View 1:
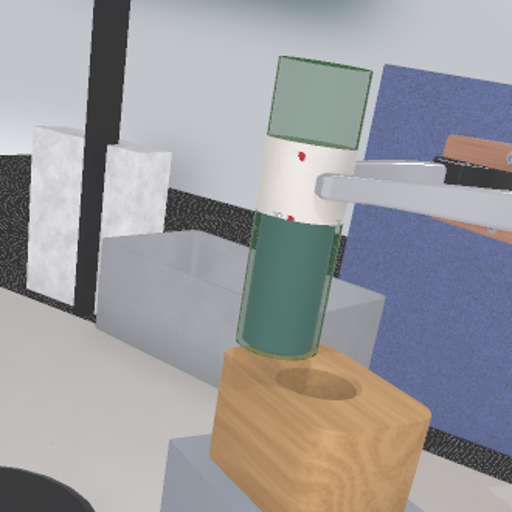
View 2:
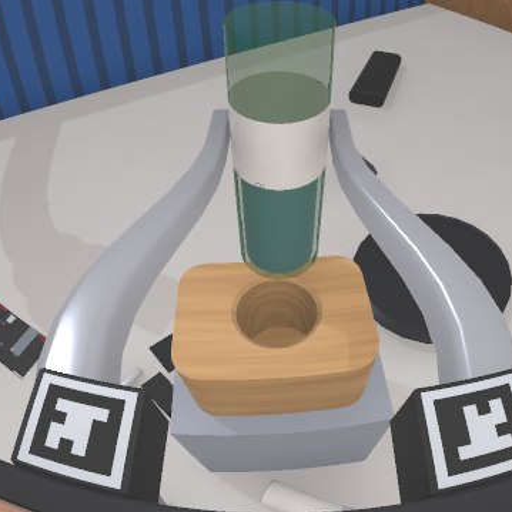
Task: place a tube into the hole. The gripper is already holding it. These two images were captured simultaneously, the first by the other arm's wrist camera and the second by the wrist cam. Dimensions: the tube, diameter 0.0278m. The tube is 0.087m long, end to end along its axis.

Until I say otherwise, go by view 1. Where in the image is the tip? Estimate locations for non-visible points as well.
(276, 347)
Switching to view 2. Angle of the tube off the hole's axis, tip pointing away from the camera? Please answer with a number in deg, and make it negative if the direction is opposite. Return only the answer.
1
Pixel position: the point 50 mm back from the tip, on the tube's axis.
(279, 141)
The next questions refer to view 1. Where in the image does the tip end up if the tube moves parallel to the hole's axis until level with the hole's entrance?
(269, 381)
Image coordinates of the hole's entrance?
(316, 380)
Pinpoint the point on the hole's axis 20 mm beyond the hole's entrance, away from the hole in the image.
(328, 326)
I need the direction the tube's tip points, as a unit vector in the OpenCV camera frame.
[-0.15, 0.91, 0.38]
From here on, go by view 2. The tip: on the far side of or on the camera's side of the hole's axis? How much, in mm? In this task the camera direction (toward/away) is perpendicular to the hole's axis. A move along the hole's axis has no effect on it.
far side, 18.1 mm
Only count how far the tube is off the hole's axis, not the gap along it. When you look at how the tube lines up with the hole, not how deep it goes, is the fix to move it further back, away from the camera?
No
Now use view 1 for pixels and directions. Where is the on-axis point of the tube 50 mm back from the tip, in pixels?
(303, 194)
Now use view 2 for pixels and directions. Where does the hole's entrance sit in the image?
(276, 309)
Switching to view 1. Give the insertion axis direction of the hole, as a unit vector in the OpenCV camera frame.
[-0.16, 0.90, 0.41]
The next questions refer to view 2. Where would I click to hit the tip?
(279, 250)
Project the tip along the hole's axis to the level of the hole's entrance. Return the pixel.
(280, 270)
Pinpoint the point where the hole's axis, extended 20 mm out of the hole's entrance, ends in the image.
(274, 278)
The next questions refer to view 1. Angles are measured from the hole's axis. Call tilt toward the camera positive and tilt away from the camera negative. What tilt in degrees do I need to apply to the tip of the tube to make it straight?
-2°
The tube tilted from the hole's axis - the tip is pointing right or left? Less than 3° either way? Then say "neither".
neither
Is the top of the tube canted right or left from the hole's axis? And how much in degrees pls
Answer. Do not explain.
left, 1°
